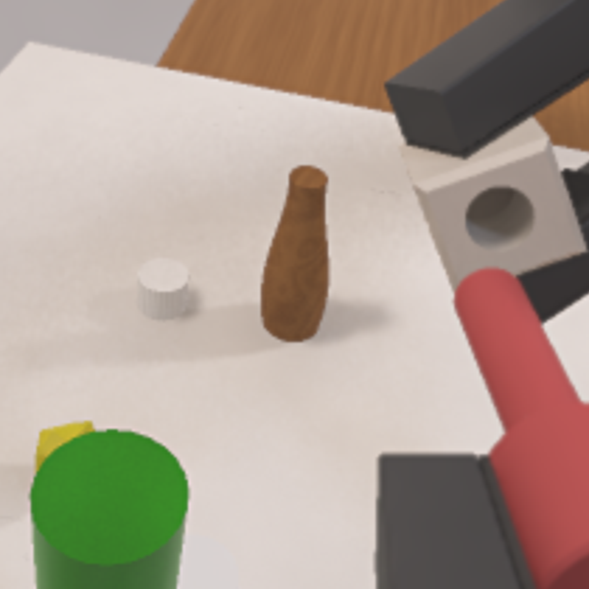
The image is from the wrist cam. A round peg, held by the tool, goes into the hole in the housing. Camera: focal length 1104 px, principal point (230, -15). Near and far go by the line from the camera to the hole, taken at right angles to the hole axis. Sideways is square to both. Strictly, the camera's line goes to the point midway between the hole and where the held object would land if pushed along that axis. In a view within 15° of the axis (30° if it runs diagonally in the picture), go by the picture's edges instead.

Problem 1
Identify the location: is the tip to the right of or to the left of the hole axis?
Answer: left
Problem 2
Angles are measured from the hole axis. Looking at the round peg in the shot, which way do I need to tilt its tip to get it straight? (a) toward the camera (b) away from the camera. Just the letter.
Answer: b
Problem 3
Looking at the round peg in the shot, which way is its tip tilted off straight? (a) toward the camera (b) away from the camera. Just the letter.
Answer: a
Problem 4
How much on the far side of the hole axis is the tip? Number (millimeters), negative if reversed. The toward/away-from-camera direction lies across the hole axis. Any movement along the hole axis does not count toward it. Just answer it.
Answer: 3
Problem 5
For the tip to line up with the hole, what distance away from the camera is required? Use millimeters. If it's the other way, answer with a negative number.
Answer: -3
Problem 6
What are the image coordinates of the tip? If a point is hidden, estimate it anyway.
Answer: (486, 295)
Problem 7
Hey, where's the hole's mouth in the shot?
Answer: (499, 218)
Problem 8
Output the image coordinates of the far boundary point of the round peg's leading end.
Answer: (498, 317)
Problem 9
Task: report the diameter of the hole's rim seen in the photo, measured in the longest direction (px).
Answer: 70
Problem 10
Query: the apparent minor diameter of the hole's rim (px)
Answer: 64
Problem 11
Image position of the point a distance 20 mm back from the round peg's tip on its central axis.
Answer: (535, 400)
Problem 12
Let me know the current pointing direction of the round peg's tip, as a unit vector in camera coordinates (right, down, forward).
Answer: [-0.05, -0.32, 0.95]
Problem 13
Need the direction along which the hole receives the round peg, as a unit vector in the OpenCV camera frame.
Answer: [0.00, -0.21, 0.98]
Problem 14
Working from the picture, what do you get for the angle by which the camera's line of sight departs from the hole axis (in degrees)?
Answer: 27
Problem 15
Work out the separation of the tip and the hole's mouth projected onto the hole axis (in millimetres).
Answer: 12
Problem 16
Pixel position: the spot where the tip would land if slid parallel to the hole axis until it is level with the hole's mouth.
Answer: (467, 253)
